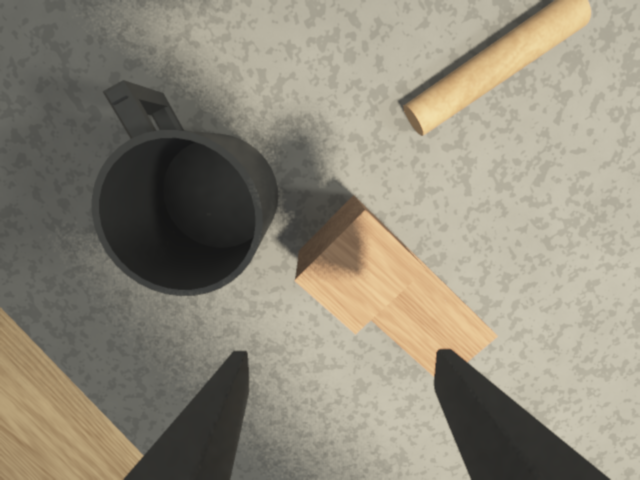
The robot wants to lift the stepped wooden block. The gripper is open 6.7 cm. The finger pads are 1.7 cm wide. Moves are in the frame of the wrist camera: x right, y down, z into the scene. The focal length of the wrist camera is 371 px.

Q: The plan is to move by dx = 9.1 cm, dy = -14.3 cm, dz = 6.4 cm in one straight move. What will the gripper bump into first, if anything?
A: Nothing

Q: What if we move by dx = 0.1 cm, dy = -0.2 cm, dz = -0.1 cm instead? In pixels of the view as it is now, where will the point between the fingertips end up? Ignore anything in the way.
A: [344, 364]

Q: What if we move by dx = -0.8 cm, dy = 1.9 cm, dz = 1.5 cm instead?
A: [319, 402]
